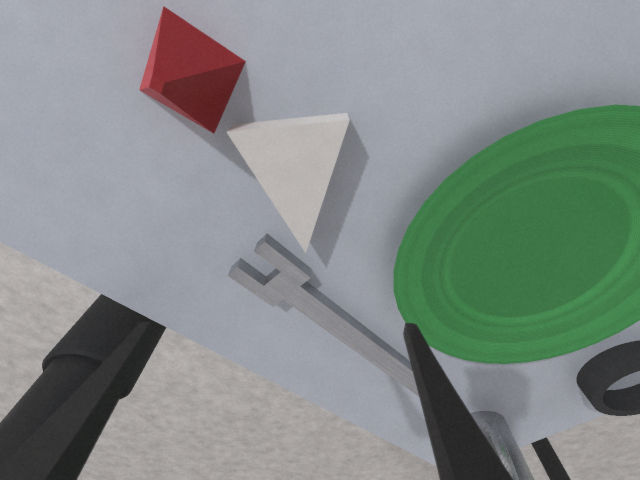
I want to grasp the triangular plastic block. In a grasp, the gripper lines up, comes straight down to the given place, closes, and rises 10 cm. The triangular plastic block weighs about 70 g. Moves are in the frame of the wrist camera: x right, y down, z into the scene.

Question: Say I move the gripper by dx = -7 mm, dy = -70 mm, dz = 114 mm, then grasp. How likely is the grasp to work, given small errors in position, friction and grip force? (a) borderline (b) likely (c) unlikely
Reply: a

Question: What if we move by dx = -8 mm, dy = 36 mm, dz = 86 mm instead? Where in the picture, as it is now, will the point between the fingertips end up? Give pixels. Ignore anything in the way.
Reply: [283, 348]

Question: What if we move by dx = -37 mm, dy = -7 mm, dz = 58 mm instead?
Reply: [216, 279]
